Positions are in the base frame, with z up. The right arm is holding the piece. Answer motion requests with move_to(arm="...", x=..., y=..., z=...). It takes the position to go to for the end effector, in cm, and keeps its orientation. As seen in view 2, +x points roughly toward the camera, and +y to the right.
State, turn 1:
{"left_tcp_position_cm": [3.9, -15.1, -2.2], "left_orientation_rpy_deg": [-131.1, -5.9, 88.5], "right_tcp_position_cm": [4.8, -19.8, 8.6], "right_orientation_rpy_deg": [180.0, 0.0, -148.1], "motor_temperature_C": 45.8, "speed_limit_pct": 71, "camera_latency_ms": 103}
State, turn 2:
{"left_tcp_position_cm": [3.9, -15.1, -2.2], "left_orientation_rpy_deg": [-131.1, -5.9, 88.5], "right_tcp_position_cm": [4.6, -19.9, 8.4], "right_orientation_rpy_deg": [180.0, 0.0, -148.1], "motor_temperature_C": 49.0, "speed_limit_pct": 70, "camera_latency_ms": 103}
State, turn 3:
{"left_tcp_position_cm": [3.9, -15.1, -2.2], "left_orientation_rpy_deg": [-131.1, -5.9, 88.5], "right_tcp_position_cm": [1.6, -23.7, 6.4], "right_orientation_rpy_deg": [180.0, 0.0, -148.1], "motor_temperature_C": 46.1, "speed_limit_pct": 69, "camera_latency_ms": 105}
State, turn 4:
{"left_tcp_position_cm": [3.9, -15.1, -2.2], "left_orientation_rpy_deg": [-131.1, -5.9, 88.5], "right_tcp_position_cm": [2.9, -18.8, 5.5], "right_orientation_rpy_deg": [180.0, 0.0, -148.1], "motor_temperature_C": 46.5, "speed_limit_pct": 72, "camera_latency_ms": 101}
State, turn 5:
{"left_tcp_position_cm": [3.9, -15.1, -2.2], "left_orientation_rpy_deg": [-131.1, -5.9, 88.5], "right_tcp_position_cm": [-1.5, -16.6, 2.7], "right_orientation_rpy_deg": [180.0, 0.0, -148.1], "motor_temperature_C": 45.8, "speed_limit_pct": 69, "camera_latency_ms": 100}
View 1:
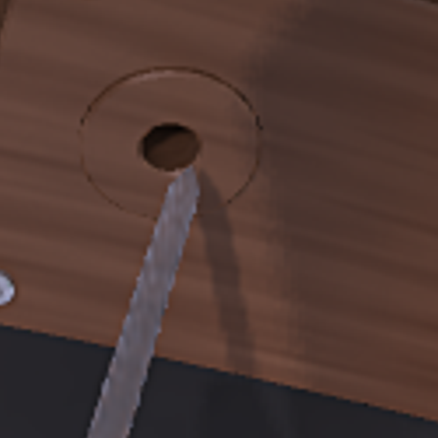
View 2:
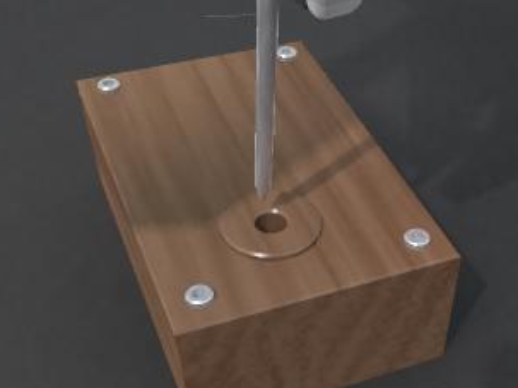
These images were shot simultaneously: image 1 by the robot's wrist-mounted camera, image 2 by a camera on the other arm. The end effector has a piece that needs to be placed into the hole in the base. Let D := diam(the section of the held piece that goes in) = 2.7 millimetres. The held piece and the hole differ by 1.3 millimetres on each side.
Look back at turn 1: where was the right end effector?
[4.8, -19.8, 8.6]
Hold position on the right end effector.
move_to(arm="right", x=-1.5, y=-16.6, z=2.7)
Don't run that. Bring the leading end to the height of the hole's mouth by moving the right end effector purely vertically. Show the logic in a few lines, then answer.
Now at [-1.5, -16.6, 2.7]
Move by [0.0, 0.0, -0.3]
x: -1.5 + 0.0 = -1.5
y: -16.6 + 0.0 = -16.6
z: 2.7 - 0.3 = 2.4
So: move_to(arm="right", x=-1.5, y=-16.6, z=2.4)
